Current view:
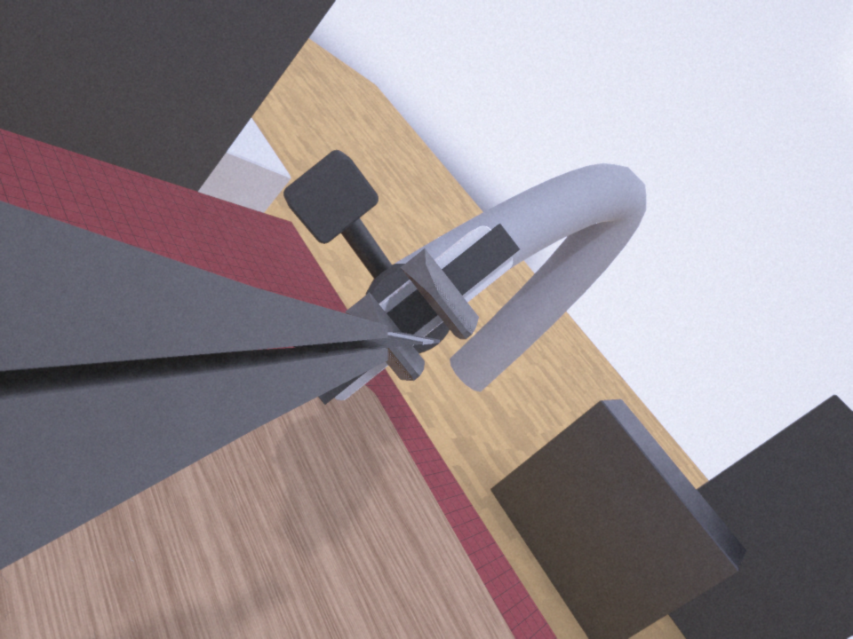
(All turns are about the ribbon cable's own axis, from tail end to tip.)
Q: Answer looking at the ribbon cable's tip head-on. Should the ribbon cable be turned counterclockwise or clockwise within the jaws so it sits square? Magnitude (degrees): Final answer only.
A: clockwise, 9°

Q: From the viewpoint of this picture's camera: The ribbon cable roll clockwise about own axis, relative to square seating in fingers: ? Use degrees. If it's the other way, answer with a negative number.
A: 9

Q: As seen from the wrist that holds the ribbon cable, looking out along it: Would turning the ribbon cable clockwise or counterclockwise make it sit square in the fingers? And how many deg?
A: counterclockwise, 9°
